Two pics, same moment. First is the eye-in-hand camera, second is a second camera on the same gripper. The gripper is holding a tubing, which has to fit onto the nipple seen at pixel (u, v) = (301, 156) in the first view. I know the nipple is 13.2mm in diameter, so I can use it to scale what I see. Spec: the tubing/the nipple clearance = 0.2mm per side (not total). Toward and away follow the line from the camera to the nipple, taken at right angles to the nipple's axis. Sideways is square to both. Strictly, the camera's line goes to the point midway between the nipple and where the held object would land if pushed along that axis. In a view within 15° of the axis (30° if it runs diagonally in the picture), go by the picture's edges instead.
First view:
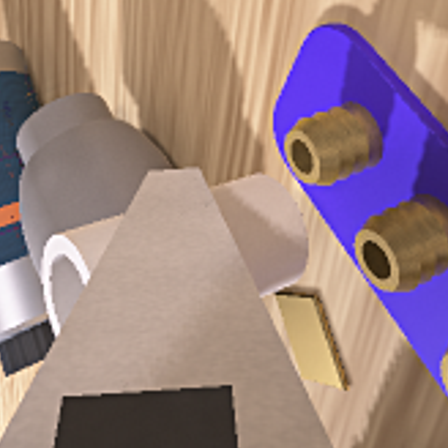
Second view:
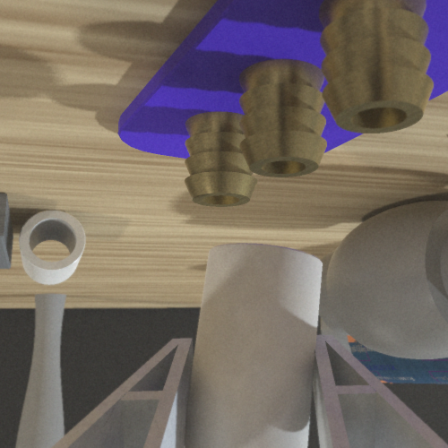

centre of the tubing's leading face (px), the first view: [271, 228]
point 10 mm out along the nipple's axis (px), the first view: [258, 173]
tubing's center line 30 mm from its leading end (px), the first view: [122, 282]
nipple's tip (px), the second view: [221, 200]
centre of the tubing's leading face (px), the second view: [265, 257]
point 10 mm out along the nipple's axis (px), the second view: [221, 255]
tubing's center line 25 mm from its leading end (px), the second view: [248, 415]
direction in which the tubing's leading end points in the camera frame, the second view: [0.10, -0.95, 0.31]
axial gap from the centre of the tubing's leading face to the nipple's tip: 11 mm
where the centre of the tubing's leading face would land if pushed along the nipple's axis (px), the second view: [264, 192]
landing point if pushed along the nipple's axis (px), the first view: [320, 206]

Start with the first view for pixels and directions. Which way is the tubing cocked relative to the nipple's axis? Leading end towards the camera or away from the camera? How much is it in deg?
away, 8°

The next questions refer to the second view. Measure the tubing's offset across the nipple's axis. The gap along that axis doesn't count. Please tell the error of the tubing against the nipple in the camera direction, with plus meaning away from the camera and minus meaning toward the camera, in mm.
-5 mm

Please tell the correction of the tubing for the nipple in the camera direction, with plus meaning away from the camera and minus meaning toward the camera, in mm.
+5 mm

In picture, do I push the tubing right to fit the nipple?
No

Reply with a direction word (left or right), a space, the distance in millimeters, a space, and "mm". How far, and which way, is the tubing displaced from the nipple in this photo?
right 8 mm
